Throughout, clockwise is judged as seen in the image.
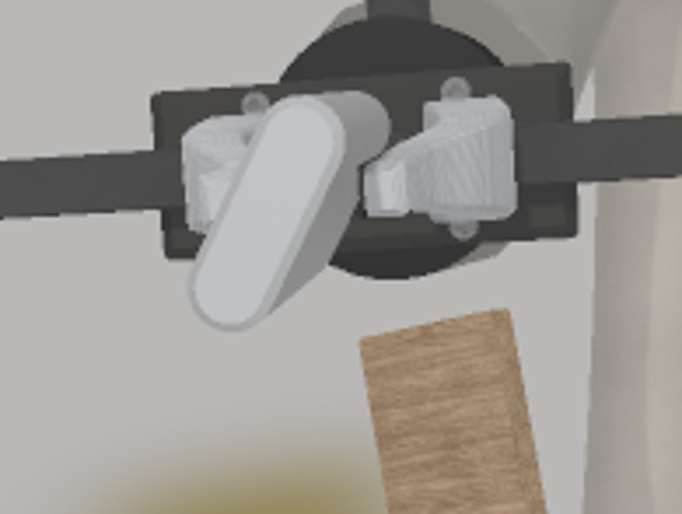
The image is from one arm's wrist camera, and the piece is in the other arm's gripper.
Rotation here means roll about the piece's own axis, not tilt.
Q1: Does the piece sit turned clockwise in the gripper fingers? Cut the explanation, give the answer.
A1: yes
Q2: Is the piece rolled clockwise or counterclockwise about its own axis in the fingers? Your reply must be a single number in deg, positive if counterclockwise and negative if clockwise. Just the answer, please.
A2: -30
